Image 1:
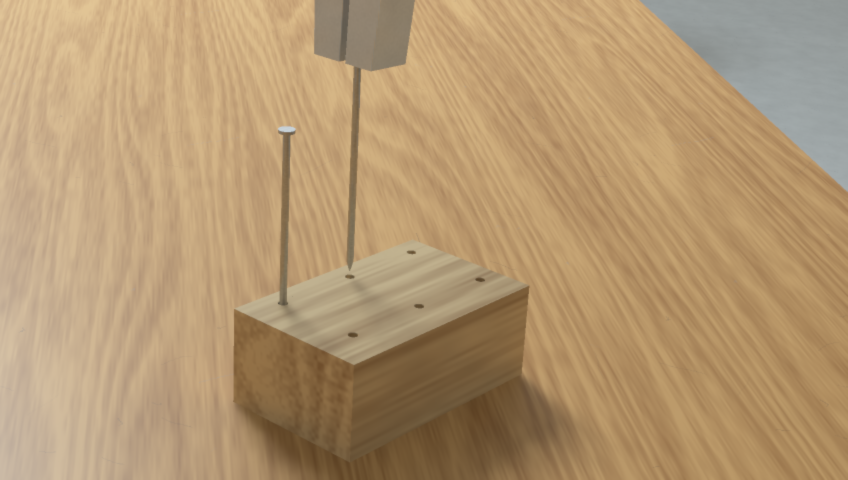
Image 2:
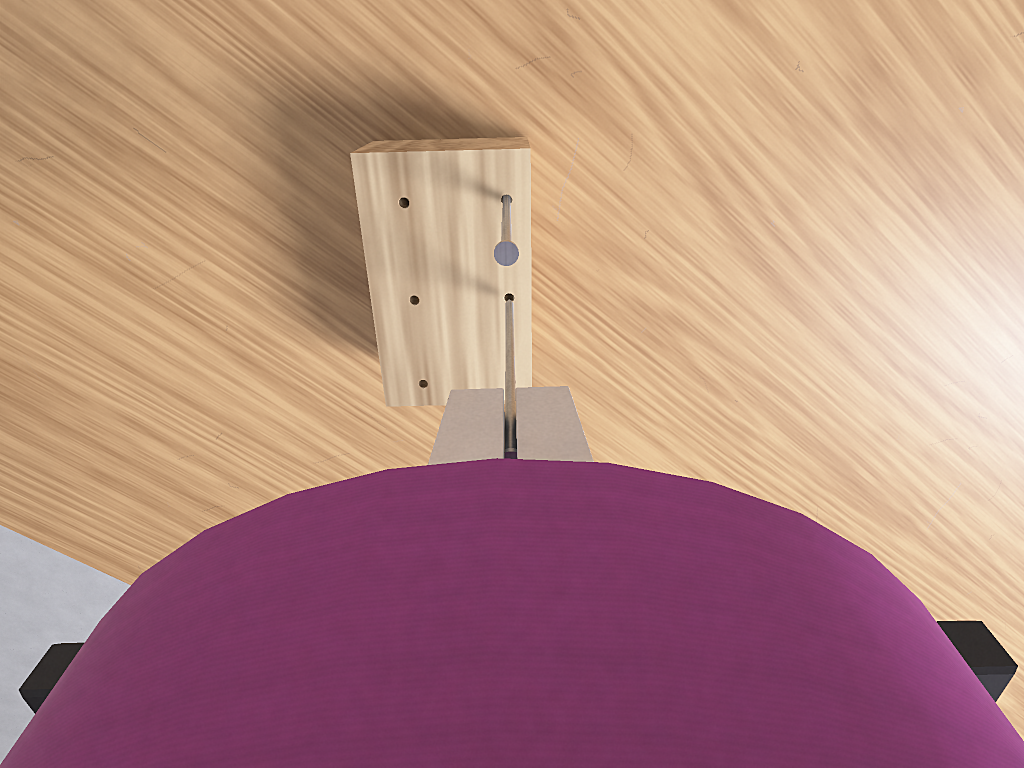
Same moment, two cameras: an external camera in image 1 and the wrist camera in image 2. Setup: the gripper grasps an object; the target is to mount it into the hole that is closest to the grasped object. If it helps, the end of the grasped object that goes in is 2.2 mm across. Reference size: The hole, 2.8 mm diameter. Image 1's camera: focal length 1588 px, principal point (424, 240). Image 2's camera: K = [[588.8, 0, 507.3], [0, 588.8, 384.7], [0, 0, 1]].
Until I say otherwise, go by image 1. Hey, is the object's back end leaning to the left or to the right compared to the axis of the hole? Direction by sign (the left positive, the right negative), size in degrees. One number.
0
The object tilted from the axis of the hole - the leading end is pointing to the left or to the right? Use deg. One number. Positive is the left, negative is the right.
0
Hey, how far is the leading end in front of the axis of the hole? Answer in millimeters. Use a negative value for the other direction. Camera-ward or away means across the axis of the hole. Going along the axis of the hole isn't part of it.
0.0
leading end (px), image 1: (349, 270)
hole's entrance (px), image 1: (349, 276)
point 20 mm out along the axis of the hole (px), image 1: (352, 214)
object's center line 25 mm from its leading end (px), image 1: (352, 193)
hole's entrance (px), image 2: (508, 298)
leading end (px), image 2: (509, 299)
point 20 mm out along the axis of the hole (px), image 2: (509, 323)
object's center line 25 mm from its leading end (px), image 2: (509, 333)
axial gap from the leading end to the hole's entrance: 1.9 mm
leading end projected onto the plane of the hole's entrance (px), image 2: (509, 297)
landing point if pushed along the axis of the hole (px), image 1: (349, 276)
